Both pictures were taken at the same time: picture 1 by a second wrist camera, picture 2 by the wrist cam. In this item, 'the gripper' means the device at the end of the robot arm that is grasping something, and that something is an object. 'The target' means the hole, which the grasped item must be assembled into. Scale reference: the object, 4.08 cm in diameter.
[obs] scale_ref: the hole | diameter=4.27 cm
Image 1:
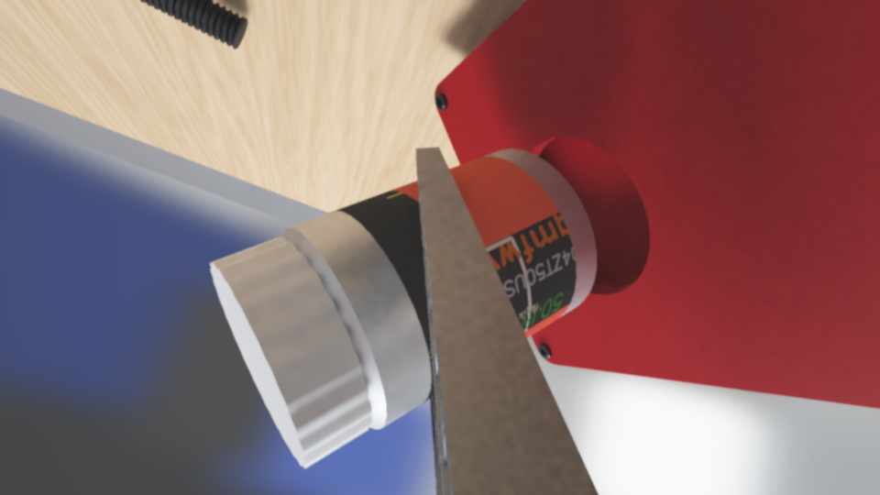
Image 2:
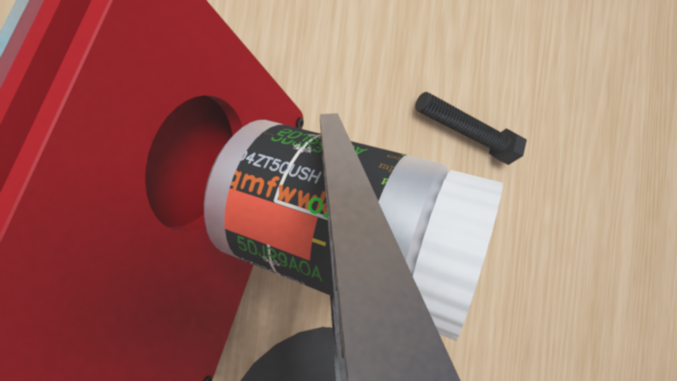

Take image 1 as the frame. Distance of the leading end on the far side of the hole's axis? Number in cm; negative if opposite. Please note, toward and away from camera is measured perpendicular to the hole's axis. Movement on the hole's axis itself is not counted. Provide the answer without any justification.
-0.23
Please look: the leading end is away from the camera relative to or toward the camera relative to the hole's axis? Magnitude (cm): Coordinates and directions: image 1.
0.23 cm toward
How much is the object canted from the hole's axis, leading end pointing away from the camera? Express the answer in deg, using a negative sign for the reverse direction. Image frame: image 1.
+1.3
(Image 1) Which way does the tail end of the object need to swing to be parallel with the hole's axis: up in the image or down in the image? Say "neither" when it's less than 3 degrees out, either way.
neither
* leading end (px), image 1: (532, 230)
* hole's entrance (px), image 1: (575, 218)
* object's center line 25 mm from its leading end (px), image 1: (448, 271)
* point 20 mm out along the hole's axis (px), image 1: (518, 248)
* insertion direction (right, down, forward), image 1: [0.81, -0.38, 0.45]
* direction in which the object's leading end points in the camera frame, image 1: [0.81, -0.36, 0.47]
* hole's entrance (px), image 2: (203, 165)
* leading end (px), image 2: (247, 186)
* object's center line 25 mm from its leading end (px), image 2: (321, 210)
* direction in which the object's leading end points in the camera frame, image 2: [-0.90, -0.27, 0.34]
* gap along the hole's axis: 1.57 cm
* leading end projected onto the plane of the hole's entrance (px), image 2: (206, 173)
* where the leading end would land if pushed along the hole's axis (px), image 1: (577, 208)
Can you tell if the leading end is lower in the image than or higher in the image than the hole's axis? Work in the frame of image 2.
lower
